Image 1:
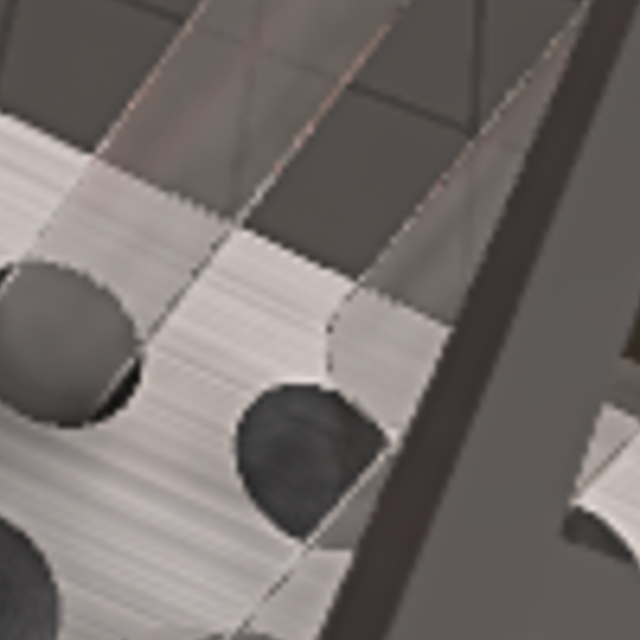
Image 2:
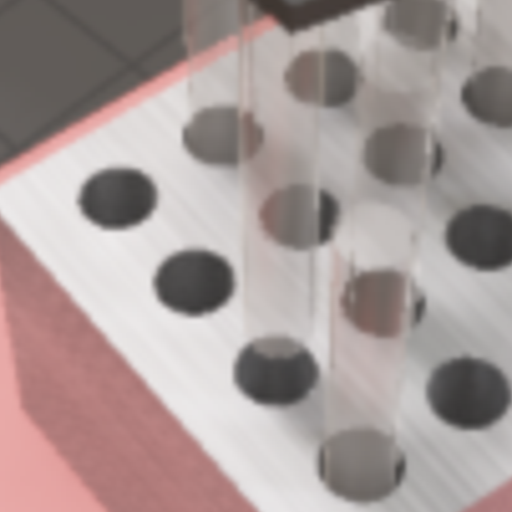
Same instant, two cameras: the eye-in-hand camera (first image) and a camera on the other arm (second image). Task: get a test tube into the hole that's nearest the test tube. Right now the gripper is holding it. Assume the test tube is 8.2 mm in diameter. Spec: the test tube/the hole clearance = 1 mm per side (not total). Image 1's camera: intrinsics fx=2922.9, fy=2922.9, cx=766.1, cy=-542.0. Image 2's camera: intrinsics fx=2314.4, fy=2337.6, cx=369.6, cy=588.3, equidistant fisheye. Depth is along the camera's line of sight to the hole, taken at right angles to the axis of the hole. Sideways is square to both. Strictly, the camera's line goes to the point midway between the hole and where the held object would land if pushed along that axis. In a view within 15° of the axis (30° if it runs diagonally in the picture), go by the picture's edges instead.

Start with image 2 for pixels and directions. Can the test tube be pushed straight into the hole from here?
Yes. It's lined up and straight, so slide it straight in.
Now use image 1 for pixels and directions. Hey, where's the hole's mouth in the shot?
[319, 465]
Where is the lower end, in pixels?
[386, 368]
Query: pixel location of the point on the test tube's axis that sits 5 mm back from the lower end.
[431, 315]
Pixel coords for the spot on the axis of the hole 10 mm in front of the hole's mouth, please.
[405, 362]
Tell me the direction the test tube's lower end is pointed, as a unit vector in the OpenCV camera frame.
[-0.53, 0.71, 0.47]
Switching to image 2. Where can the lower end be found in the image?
[279, 330]
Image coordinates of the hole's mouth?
[275, 371]
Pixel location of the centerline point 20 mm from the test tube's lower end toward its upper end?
[279, 222]
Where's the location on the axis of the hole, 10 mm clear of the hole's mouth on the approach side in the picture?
[275, 321]
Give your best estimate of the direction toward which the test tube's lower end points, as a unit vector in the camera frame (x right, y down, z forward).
[-0.03, 0.48, 0.88]
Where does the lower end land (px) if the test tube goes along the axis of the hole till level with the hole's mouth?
[279, 374]
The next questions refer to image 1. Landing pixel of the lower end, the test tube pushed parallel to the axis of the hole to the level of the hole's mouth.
[309, 461]
